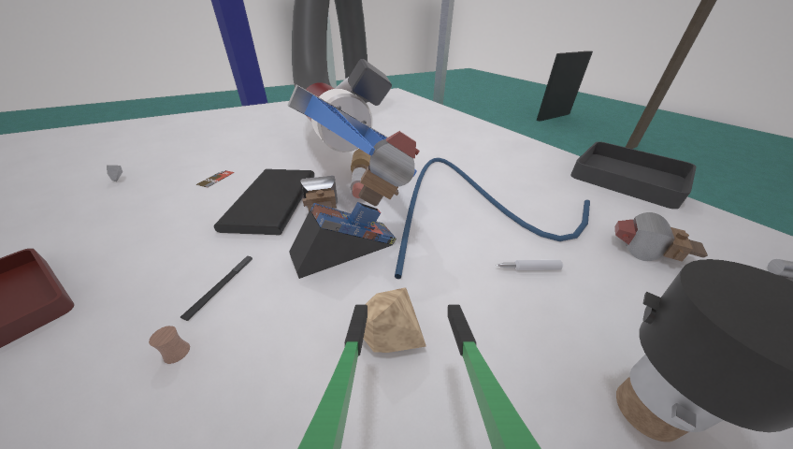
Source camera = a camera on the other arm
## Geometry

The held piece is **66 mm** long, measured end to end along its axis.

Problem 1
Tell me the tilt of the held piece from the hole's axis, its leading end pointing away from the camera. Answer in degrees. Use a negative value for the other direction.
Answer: 4
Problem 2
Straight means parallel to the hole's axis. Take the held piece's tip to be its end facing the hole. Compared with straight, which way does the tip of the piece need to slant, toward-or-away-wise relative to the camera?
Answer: Toward the camera
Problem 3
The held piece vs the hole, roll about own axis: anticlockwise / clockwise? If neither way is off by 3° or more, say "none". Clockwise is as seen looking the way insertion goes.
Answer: Clockwise
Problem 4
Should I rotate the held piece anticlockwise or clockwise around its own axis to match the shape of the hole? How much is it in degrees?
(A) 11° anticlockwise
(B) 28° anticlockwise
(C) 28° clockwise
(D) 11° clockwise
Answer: B
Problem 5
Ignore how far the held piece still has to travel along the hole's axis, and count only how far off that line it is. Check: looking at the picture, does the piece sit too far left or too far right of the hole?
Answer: Too far left
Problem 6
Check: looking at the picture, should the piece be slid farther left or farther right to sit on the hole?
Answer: Farther right
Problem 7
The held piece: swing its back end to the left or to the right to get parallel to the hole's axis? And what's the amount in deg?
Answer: 2° left
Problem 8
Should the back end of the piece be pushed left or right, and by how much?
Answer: Left, 2°
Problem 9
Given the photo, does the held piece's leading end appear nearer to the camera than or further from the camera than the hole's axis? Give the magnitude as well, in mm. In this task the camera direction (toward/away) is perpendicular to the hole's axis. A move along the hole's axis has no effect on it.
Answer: Unclear from this view: somewhere between 7 mm nearer and 7 mm further. A closer look or another angle would help.
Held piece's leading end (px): [367, 201]
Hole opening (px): [369, 207]
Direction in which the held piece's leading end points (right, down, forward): [-0.53, 0.78, 0.34]
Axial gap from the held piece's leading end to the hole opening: 2 mm
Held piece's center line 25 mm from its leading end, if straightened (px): [381, 177]
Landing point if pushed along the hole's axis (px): [366, 203]
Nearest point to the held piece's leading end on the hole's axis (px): [370, 205]
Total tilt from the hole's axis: 5°
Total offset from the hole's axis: 7 mm
